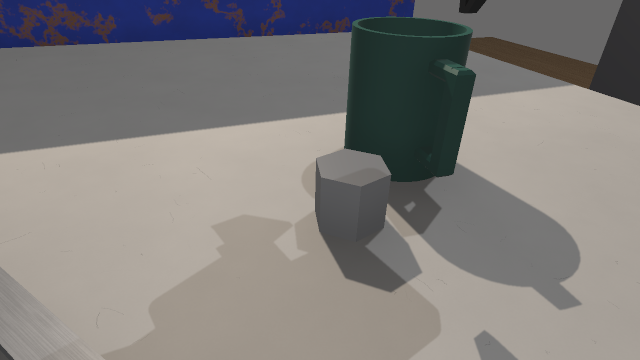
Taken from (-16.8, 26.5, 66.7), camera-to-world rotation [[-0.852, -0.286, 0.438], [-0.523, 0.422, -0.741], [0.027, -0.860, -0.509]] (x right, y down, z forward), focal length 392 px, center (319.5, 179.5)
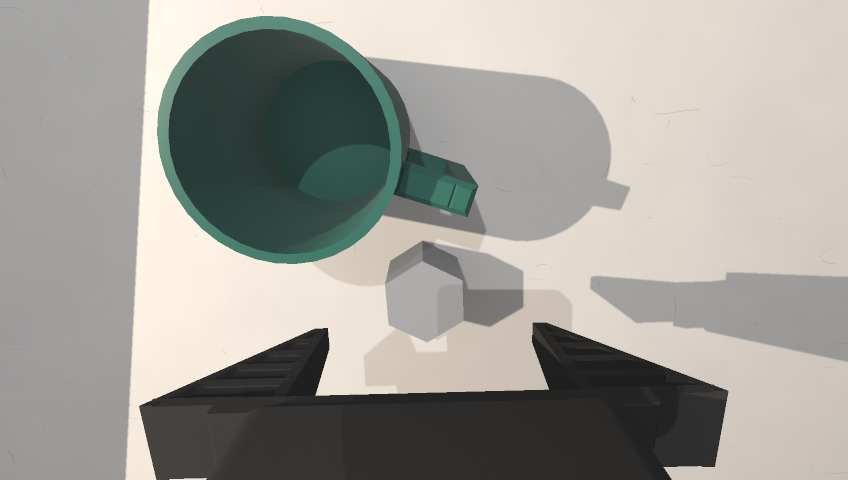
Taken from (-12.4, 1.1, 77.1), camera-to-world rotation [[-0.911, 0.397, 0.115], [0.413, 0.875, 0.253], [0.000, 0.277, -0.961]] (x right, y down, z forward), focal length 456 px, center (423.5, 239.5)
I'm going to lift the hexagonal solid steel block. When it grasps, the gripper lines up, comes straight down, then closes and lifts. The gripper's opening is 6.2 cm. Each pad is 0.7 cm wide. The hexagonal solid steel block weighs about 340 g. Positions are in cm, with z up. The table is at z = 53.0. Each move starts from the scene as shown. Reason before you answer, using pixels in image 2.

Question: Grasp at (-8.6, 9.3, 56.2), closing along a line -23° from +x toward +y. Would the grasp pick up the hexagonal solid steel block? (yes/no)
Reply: Open fingertips: (360, 300) and (484, 297)
Their height above the table: 3.2 cm
Way in: clear.
The fingers overlap it by 0.3 cm from their tips.
Width at the pads: 3.6 cm
Once gripped, the pads press on it head-on.
Weight: about 340 g
Center of mass: (424, 289), 0.1 cm horizontally from the middle of where it's gripped
The pads can hold that.
Answer: yes

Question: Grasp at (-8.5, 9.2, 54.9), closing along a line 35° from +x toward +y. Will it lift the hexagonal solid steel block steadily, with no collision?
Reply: Open fingertips: (391, 334) and (451, 239)
Their height above the table: 1.9 cm
Way in: clear.
The fingers overlap it by 1.6 cm from their tips.
Width at the pads: 3.7 cm
Once gripped, the pads press on it head-on.
Weight: about 340 g
Center of mass: (424, 289), 0.2 cm horizontally from the middle of where it's gripped
The pads can hold that.
Answer: Yes.

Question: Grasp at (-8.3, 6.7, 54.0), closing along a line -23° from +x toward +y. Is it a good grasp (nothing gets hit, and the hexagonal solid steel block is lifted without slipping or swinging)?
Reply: Open fingertips: (338, 243) and (455, 240)
Their height above the table: 1.0 cm
Way in: clear.
The fingers overlap it by 2.6 cm from their tips.
They only catch its edge, so the first finger pushes it aside.
Answer: No

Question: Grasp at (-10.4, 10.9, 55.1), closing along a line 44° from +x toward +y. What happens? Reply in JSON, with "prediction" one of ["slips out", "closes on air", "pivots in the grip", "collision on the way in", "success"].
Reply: Open fingertips: (444, 351) and (491, 249)
Their height above the table: 2.1 cm
Way in: clear.
The fingers overlap it by 1.4 cm from their tips.
They meet a corner or a slope.
That's too steep for friction to hold.
Answer: {"prediction": "slips out"}

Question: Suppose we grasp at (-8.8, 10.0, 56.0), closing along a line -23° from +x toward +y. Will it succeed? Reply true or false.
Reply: Open fingertips: (370, 309) and (493, 306)
Their height above the table: 3.0 cm
Way in: clear.
The fingers overlap it by 0.6 cm from their tips.
Width at the pads: 3.7 cm
Once gripped, the pads press on it head-on.
Weight: about 340 g
Center of mass: (424, 289), 0.5 cm horizontally from the middle of where it's gripped
The pads can hold that.
Answer: true
